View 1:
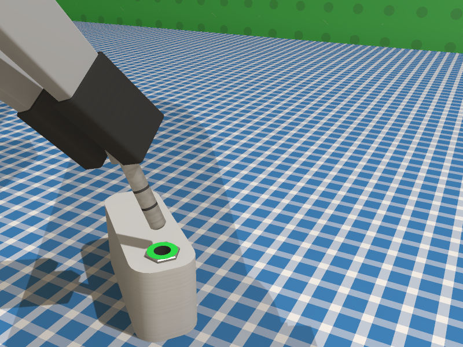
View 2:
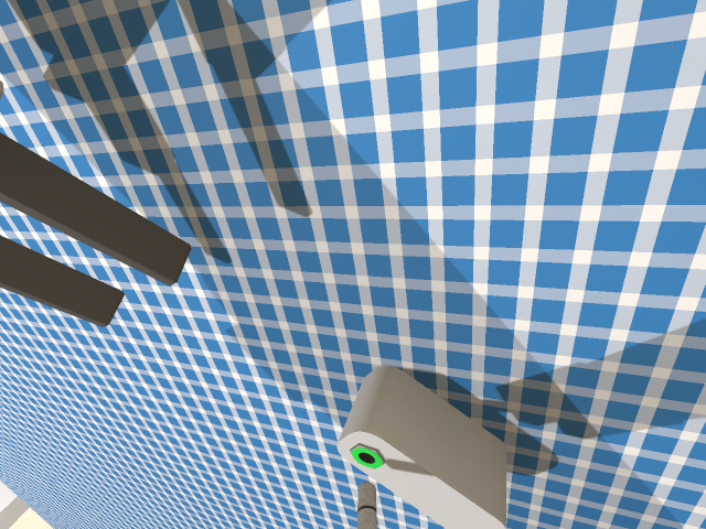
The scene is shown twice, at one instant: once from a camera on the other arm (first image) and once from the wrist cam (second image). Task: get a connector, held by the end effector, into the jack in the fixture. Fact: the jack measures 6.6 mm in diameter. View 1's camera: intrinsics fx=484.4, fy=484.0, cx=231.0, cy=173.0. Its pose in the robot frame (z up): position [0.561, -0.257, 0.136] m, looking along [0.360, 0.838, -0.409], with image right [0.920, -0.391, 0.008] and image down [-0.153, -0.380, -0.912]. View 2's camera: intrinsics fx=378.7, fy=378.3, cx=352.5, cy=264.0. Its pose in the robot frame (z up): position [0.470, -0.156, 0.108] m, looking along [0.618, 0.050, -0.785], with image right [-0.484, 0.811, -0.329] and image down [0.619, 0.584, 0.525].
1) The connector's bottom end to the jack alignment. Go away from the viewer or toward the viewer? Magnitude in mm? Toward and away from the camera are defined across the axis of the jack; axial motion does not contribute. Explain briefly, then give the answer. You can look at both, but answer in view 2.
View 2: tip at x=366, y=486, jack at x=366, y=458
View 1: tip at x=159, y=226, jack at x=162, y=250
Let g be the gap along the axis, d the offset away from view 2's camera, and s the offset to the right in view 2
s ≈ 3.0 mm
In view 2 it looks 8.3 mm out along the axis: 0.88 g + 0.47 d = 8.3
In view 1 it looks -0.6 mm across the axis (right is positive): 0.8 d - 0.6 s = -0.6
Solving: g = 8.6 mm, d = 1.5 mm
=> 1.5 mm toward

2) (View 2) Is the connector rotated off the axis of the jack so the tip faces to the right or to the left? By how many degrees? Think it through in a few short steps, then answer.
Tip at x=366, y=486
10 mm back along its center line: x=367, y=514
If it were straight, that would be at x=357, y=515
The difference has a component of 8.7 px to the right
At about 3.12 px/mm, that's 8.7 / 3.12 = 2.8 mm
Its back end leans asin(2.8 / 10) = 16° that way, so its tip points to the left
=> 16 degrees left

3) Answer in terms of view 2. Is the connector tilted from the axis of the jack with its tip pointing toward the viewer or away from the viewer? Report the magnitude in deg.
13 degrees away

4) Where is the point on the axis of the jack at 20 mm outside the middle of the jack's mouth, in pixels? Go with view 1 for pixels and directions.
x=159, y=203

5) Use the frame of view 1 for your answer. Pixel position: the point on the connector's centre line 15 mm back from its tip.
x=143, y=192

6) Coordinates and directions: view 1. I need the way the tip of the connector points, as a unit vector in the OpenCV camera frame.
[0.34, 0.87, 0.35]

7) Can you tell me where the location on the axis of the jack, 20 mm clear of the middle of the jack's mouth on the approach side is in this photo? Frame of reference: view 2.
x=348, y=514

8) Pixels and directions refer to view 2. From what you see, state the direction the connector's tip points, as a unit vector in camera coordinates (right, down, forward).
[0.02, -0.40, 0.92]

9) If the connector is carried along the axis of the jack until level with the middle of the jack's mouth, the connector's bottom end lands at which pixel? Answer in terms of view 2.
x=373, y=463

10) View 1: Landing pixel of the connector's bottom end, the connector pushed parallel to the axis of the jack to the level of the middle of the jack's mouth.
x=160, y=246

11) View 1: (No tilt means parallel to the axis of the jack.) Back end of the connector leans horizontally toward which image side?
Left

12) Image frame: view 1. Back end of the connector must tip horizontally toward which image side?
Right
